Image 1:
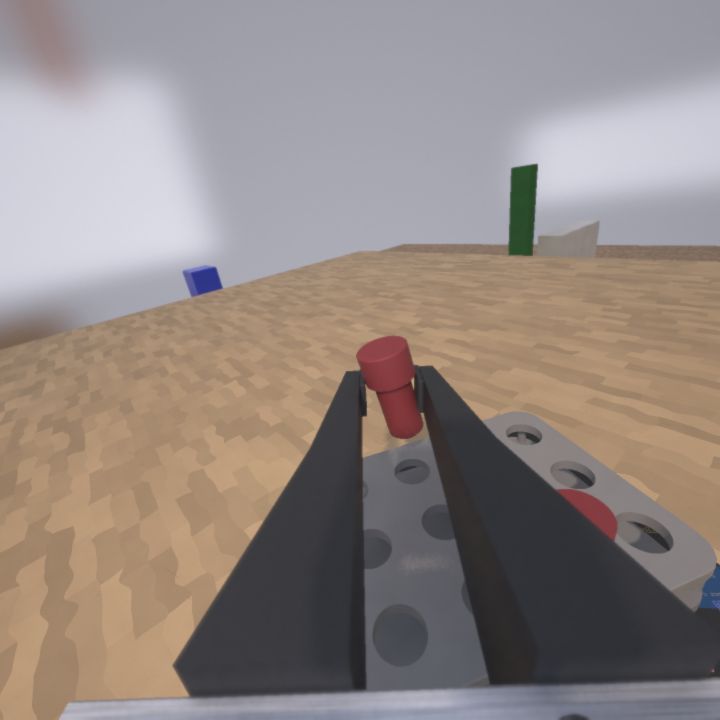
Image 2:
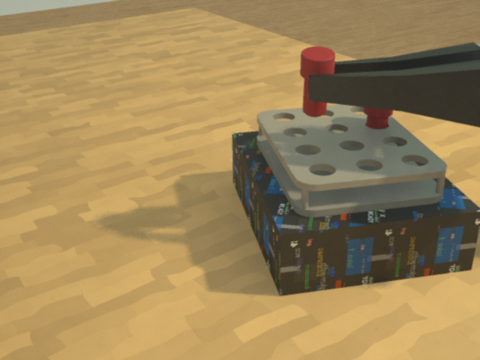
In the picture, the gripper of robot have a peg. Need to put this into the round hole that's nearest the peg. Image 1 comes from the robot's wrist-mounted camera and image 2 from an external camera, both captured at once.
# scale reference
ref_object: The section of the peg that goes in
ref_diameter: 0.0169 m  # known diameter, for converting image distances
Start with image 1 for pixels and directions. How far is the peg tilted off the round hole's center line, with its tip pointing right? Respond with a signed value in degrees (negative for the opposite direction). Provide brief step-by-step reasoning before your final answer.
Tip at (407, 430)
30 mm back along its center line: (390, 378)
If it were straight, that would be at (401, 375)
The difference has a component of 10.7 px left
At about 2.25 px/mm, that's 10.7 / 2.25 = 4.8 mm
Its tail end leans asin(4.8 / 30) = 9° that way, so its tip points right
=> 9
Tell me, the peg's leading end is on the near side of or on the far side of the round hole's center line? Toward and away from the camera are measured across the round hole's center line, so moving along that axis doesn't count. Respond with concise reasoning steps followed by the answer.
Image 1: tip at (407, 430), round hole at (412, 470)
Image 2: tip at (314, 112), round hole at (307, 149)
Let g be the gap along the axis, d the offset away from image 1's camera, and s the offset to the right in image 1
s ≈ -0.1 mm
In image 1 it looks 18.9 mm out along the axis: 0.73 g + 0.69 d = 18.9
In image 2 it looks 3.4 mm across the axis (right is positive): -1.0 d + 0.02 s = 3.4
Solving: g = 29.1 mm, d = -3.4 mm
=> Near side
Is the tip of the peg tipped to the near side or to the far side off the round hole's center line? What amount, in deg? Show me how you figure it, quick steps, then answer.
If it were straight, the peg would be seen about 53° from end-on
It's seen about 52° from end-on
Its tail end leans 53 - 52 = 1° to the near side, so its tip points to the far side
=> 1 deg to the far side
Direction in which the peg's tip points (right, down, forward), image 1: [0.30, 0.86, 0.42]
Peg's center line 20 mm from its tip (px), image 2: (315, 87)
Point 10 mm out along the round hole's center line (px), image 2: (308, 137)
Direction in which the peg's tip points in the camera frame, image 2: [0.02, 0.80, 0.59]
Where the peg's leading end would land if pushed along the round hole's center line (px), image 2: (312, 150)
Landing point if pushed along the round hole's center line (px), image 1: (412, 475)
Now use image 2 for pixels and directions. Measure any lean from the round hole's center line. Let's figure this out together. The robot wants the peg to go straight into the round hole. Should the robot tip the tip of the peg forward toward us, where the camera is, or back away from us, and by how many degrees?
Forward toward us, 9 degrees.
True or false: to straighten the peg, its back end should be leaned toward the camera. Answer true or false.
false
